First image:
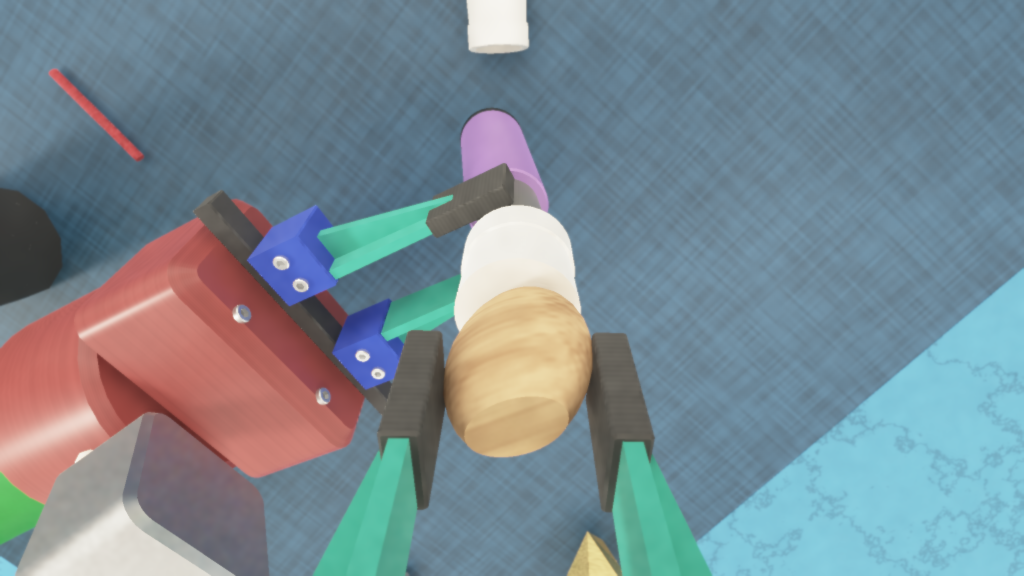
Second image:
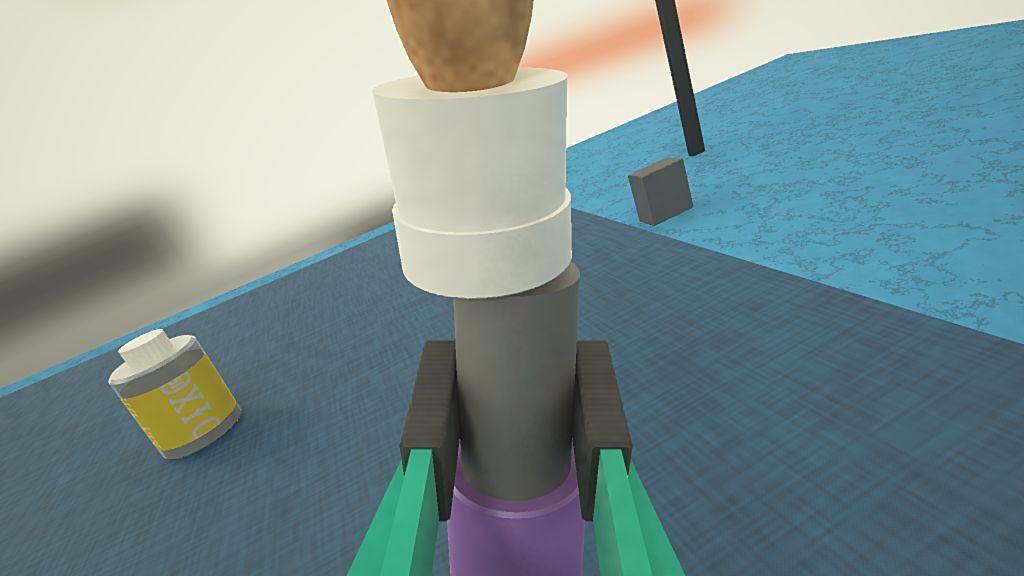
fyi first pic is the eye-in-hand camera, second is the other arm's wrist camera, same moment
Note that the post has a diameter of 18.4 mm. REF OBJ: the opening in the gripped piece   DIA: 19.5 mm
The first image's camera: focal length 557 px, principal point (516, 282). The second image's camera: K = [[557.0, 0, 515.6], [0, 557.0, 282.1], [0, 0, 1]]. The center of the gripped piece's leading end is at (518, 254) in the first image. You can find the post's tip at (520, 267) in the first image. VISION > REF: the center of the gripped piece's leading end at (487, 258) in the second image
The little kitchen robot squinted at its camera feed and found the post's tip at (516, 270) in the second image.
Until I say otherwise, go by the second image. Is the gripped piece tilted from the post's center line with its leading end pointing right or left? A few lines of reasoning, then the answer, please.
Leading end at (487, 258)
30 mm back along its center line: (465, 33)
If it were straight, that would be at (482, 32)
The difference has a component of 16.1 px left
At about 8.14 px/mm, that's 16.1 / 8.14 = 2.0 mm
Its back end leans asin(2.0 / 30) = 4° that way, so its leading end points right
Final answer: Right

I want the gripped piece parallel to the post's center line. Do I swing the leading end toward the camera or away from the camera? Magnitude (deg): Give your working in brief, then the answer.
If it were straight, the gripped piece would be seen about 70° from end-on
It's seen about 65° from end-on
Its back end leans 70 - 65 = 5° toward the camera, so its leading end points away from the camera
Final answer: 5° toward

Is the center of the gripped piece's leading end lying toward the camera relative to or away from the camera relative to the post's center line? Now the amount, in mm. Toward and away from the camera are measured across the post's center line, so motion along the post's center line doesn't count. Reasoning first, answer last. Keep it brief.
The second image: leading end at (487, 258), post at (516, 270)
The first image: leading end at (518, 254), post at (520, 267)
Let g be the gap along the axis, d the offset away from the second image's camera, and s the offset to the right in the second image
s ≈ -4.1 mm
In the second image it looks 1.9 mm out along the axis: 0.93 g + 0.36 d + 0.01 s = 1.9
In the first image it looks 0.1 mm across the axis (right is positive): 0.96 d + 0.3 s = 0.1
Solving: g = 1.6 mm, d = 1.4 mm
Final answer: 1.4 mm away
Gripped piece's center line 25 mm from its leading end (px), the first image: (517, 315)
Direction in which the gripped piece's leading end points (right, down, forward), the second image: [0.06, 0.88, 0.47]
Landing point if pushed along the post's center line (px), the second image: (487, 267)
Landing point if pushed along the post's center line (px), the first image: (517, 251)

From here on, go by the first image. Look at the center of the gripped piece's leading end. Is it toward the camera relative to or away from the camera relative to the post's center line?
Toward

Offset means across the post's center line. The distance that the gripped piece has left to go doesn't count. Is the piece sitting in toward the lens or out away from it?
in
